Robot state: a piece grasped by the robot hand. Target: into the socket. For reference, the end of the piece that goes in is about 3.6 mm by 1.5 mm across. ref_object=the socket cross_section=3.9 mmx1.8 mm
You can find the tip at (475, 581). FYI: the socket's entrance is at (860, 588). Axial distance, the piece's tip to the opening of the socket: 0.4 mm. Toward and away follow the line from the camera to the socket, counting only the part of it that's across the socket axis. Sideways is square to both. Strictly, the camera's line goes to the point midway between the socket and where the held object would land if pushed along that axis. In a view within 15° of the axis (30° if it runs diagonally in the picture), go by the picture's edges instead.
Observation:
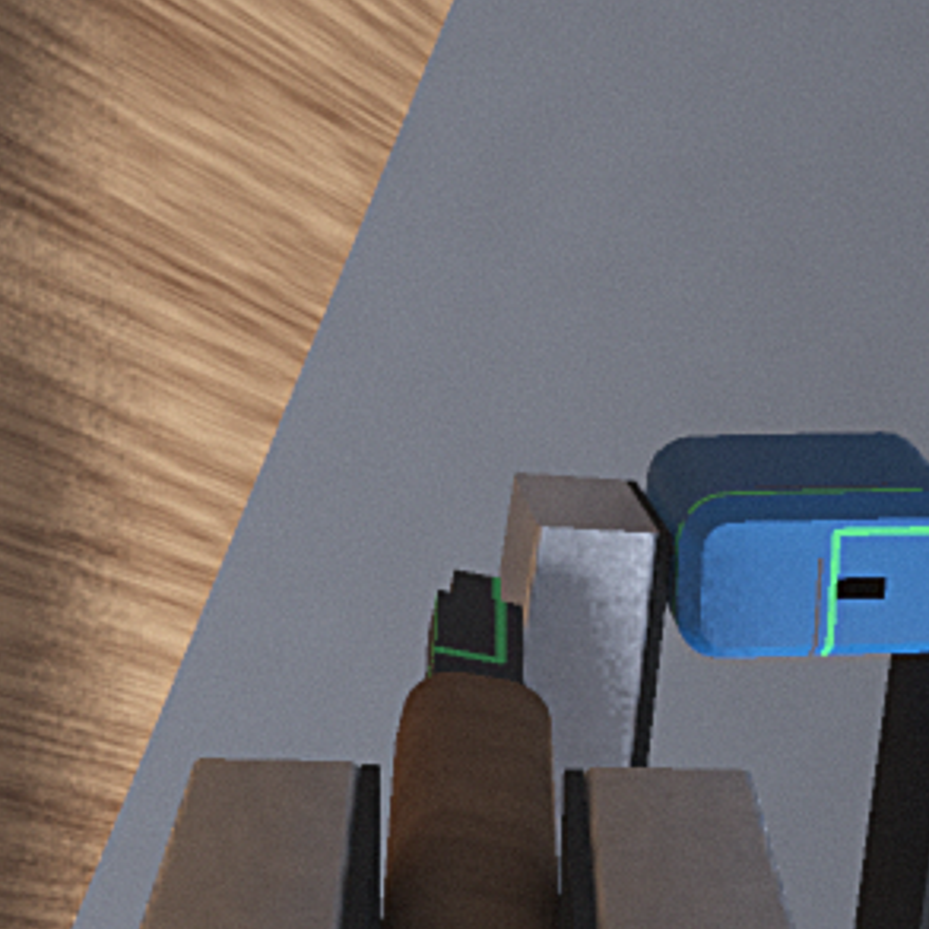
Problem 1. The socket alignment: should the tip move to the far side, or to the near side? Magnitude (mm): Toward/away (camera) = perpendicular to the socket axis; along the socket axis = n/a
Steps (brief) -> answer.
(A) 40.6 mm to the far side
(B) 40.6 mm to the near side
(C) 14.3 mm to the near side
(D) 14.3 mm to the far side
Tip at (475, 581), socket at (860, 588)
Gap along the axis ≈ 0.4 mm
Pushed straight in, it lands at (475, 579)
Its miss has a component of 172.4 px to the near side
Scale that way ≈ 12.07 px/mm
Offset = 172.4 / 12.07 = 14.3 mm
Answer: D
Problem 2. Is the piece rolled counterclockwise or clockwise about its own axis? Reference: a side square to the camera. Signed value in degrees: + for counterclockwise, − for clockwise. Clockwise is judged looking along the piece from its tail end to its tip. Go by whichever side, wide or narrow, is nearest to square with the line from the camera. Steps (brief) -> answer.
Across its tip, its midline runs from (452, 577) to (498, 585)
Square to the camera, that would run from (451, 581) to (499, 582)
So it's rolled about 11° clockwise
Answer: -11
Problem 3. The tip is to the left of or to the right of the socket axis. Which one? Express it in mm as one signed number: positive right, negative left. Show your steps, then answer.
Tip at (475, 581), socket at (860, 588)
Gap along the axis ≈ 0.4 mm
Pushed straight in, it lands at (475, 579)
Its miss has a component of 344.0 px left
Scale that way ≈ 13.19 px/mm
Offset = 344.0 / 13.19 = 26.1 mm
Answer: -26.1
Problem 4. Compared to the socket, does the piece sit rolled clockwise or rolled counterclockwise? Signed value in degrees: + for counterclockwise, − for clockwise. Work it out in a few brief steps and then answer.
Across its tip, its midline runs from (452, 577) to (498, 585)
Matched to the socket, that would run from (451, 581) to (499, 582)
So it's rolled about 11° clockwise
Answer: -11
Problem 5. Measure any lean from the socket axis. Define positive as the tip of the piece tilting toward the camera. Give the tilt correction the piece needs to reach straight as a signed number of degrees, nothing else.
-3
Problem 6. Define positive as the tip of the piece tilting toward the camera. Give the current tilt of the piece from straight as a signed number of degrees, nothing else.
3
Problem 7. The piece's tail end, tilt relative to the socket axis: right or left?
Left
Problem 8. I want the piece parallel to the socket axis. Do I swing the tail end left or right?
Right
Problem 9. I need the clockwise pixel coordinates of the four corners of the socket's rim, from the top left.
(836, 578), (886, 576), (884, 598), (835, 600)
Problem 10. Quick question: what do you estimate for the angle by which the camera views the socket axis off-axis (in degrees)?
27 deg
